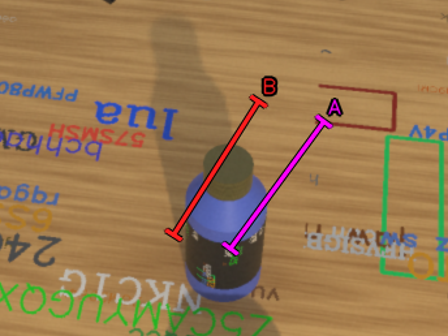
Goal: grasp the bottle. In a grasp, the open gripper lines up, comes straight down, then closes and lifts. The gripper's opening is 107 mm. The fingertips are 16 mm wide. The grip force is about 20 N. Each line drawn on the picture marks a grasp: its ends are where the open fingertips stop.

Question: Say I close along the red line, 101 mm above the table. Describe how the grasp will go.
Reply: It's held firmly, and lifts cleanly.
